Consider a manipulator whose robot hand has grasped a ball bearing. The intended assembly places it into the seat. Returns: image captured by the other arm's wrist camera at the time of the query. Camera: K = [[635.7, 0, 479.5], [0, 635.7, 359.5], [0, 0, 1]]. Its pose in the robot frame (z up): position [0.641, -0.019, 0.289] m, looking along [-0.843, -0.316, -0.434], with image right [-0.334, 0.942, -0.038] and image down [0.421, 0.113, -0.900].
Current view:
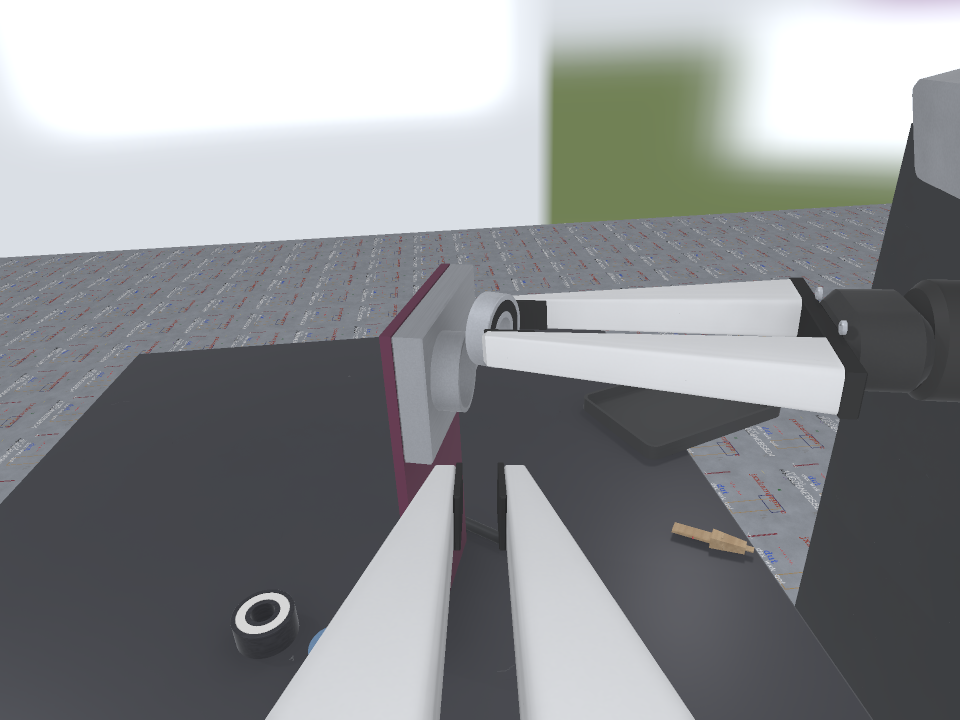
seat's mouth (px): (467, 371)
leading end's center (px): (483, 328)
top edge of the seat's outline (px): (469, 335)
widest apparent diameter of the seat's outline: 72 px
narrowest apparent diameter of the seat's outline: 16 px
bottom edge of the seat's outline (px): (465, 407)
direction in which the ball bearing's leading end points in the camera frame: [-0.88, -0.16, 0.45]
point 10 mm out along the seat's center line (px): (490, 373)
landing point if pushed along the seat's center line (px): (465, 327)

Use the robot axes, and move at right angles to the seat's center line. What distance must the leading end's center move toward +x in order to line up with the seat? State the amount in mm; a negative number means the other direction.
0.7

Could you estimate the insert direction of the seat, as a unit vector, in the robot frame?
[0.14, -0.99, 0.00]

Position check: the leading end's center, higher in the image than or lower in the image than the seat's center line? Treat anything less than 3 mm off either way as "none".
higher

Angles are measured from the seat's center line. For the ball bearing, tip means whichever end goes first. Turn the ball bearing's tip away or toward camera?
toward

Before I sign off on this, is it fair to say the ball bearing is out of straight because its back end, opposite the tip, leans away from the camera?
No

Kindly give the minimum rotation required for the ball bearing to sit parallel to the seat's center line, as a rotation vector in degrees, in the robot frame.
[-1, 0, 17]

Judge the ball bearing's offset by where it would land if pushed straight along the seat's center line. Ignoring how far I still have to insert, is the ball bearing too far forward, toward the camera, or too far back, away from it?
It's too far forward.
